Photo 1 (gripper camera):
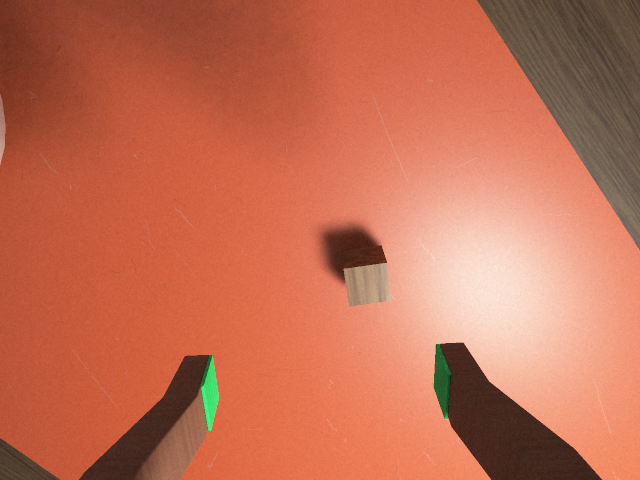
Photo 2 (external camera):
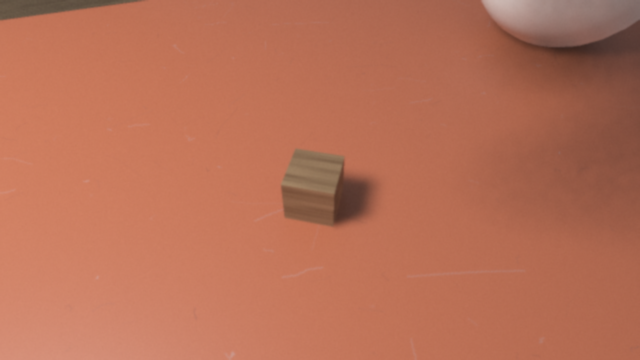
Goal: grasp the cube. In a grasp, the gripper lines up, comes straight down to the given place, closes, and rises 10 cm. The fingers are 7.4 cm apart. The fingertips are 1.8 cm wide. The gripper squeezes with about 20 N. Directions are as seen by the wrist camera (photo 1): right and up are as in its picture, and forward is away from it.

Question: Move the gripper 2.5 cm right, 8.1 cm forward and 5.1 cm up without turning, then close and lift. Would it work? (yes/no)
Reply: no

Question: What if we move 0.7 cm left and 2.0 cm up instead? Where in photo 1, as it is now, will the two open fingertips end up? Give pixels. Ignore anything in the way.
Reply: [196, 318] and [415, 307]

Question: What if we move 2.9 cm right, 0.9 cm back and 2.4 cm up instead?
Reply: [301, 307] and [531, 296]
